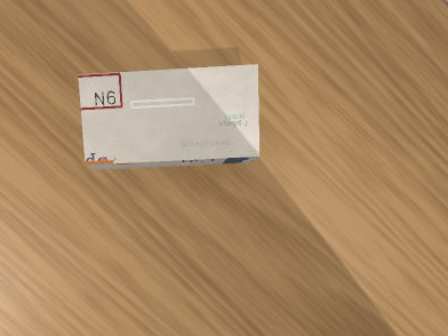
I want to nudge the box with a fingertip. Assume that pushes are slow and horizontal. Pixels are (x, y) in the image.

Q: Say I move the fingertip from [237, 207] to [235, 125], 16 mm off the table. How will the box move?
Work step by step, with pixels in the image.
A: In the image, it goes mostly up.
The center of mass is at [171, 122].
The push's line passes right of the center of mass.
Pushing up, right of the center of mass, turns it counterclockwise.
Answer: It slides, and turns counterclockwise by about 25° (seen from above).
